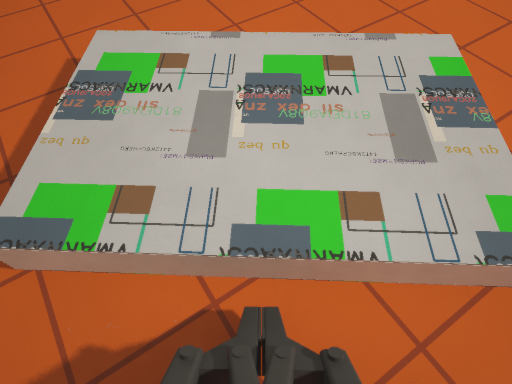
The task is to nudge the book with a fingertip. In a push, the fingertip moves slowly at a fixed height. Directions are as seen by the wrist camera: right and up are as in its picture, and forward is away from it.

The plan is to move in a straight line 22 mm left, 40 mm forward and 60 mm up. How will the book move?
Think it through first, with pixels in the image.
The push goes from (261, 324) to (215, 169).
In the image, it goes mostly up.
The center of mass is at (267, 133).
The push's line passes left of the center of mass.
Pushing up, left of the center of mass, turns it clockwise.
Answer: It slides, and turns clockwise by about 15° (seen from above).

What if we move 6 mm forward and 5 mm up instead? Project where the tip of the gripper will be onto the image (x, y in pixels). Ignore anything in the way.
(261, 305)

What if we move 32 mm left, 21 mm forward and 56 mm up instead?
(186, 175)

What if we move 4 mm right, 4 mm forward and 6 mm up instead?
(272, 304)

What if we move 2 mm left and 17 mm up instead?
(255, 279)

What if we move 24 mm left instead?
(196, 324)
